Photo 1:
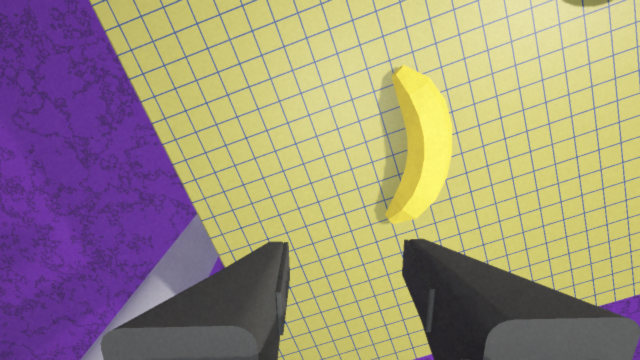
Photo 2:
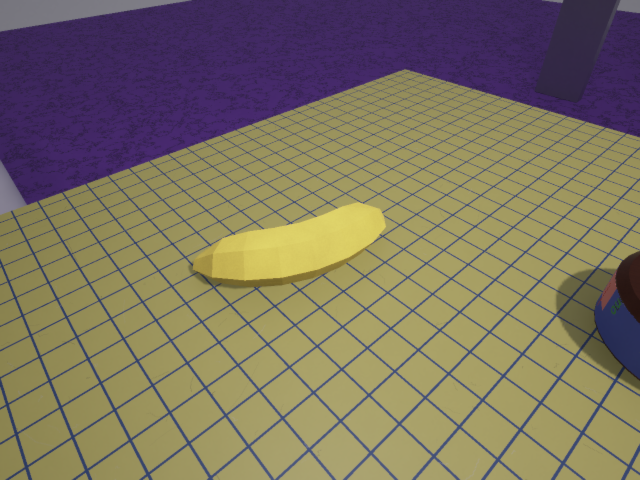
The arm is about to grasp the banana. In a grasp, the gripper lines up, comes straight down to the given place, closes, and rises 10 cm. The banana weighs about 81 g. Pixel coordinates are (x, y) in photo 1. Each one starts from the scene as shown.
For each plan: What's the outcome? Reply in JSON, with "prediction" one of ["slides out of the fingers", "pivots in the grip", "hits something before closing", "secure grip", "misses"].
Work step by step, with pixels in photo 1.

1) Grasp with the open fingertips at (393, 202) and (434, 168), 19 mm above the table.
Way in: a finger hits the banana at (435, 164).
Answer: {"prediction": "hits something before closing"}

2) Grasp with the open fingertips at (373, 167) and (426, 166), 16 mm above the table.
Way in: a finger hits the banana at (432, 162).
Answer: {"prediction": "hits something before closing"}
